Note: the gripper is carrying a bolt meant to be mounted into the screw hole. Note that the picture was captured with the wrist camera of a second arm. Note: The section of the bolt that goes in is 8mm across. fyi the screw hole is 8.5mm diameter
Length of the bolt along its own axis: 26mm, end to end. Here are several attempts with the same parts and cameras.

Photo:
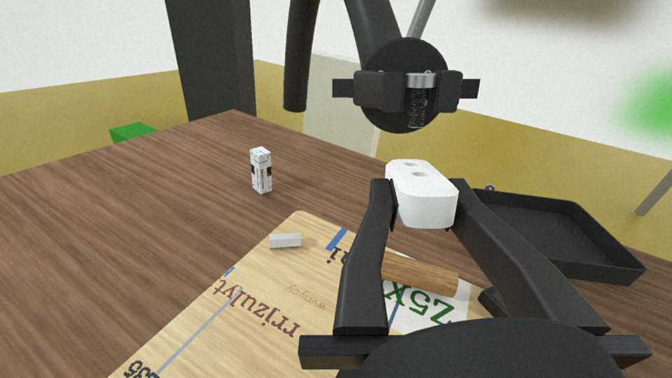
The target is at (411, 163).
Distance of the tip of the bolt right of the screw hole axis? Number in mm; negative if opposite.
0
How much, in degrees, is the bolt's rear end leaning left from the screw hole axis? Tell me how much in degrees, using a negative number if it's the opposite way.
-0.4
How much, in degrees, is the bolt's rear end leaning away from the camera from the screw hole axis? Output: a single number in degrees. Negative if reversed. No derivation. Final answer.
-2.7
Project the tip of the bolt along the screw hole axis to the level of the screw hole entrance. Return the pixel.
(411, 163)

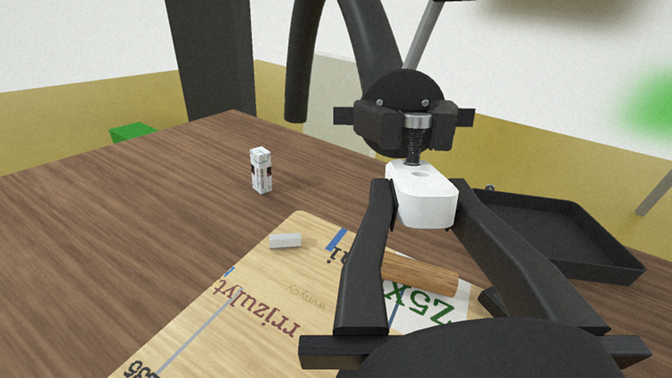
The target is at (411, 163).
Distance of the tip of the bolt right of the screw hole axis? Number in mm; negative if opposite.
0
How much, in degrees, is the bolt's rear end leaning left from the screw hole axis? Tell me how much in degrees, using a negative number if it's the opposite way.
-0.3
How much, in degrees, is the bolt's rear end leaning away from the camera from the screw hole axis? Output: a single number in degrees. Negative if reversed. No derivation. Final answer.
0.0
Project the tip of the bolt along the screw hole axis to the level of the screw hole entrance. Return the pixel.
(412, 163)

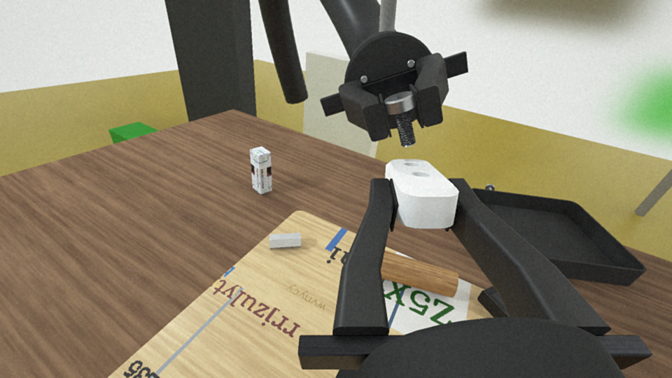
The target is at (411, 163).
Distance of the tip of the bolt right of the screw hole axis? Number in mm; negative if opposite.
-3
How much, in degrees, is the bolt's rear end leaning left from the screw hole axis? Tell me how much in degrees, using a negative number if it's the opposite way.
15.9
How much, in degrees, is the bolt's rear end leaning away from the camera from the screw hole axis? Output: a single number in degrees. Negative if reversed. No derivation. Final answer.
-12.3
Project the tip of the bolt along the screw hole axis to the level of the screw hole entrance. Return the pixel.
(406, 163)

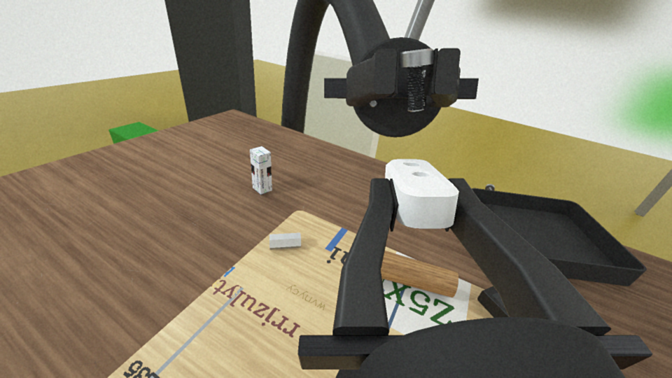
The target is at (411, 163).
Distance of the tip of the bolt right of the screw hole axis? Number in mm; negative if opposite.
-1
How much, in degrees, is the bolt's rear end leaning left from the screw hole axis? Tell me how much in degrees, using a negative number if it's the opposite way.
5.5
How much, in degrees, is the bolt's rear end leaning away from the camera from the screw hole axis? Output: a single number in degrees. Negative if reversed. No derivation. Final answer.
-4.2
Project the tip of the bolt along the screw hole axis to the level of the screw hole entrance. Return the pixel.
(409, 168)
